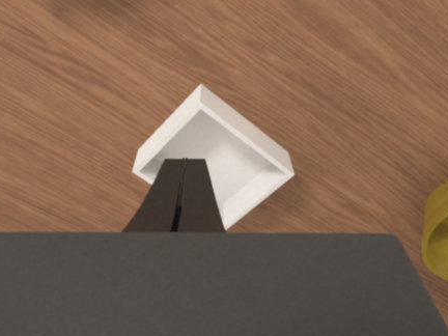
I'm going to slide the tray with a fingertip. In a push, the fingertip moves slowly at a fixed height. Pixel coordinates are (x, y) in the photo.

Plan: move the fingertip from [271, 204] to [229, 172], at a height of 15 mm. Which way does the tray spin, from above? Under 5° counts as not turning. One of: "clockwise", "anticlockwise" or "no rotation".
no rotation
